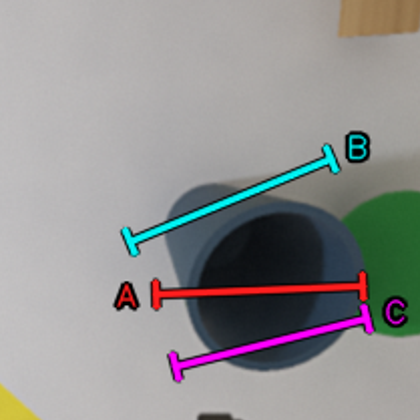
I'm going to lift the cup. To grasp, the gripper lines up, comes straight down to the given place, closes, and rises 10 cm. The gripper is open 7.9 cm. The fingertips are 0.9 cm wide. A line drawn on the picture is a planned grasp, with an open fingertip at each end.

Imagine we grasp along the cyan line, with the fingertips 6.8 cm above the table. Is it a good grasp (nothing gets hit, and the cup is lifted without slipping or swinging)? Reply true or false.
false
